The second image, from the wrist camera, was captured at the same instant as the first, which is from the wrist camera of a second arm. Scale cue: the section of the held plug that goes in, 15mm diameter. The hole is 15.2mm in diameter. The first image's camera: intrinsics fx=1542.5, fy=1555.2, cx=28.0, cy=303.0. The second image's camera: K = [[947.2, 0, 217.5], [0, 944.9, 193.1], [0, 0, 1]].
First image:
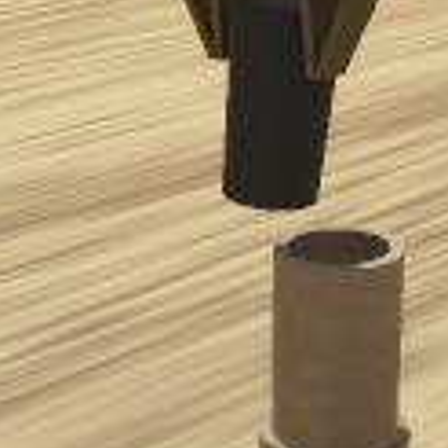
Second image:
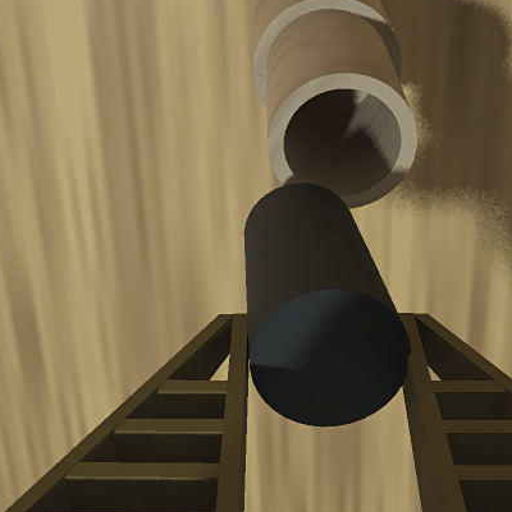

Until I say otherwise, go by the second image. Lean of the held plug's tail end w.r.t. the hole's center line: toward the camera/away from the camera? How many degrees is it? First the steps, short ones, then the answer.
If it were straight, the held plug would be seen about 29° from end-on
It's seen about 26° from end-on
Its tail end leans 29 - 26 = 3° toward the camera, so its leading end points away from the camera
So: Toward, 3 deg
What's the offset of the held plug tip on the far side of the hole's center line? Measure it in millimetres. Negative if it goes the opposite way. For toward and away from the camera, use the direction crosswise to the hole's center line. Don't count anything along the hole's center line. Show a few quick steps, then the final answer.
The second image: leading end at x=299, y=233, hole at x=342, y=143
The first image: leading end at x=269, y=195, hole at x=338, y=246
Let g be the gap along the axis, d the offset away from the second image's camera, and s the offset to the right in the second image
s ≈ -6.9 mm
In the second image it looks 10.1 mm out along the axis: 0.41 g + 0.91 d + 0.06 s = 10.1
In the first image it looks 7.2 mm out along the axis: 0.94 g - 0.28 d - 0.19 s = 7.2
Solving: g = 8.6 mm, d = 7.7 mm
So: 7.7
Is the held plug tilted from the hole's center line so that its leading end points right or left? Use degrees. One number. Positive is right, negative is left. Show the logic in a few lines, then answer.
Leading end at x=299, y=233
20 mm back along its center line: x=319, y=314
If it were straight, that would be at x=306, y=324
The difference has a component of 13.7 px right
At about 9.38 px/mm, that's 13.7 / 9.38 = 1.5 mm
Its tail end leans asin(1.5 / 20) = 4° that way, so its leading end points left
So: -4
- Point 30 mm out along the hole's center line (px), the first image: x=343, y=45
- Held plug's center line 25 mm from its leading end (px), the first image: x=286, y=25
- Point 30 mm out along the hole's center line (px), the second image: x=365, y=261
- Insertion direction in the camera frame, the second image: [0.04, -0.45, 0.89]
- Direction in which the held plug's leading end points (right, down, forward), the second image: [-0.03, -0.39, 0.92]
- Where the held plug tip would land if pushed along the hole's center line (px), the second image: x=296, y=202
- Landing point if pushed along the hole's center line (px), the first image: x=269, y=250
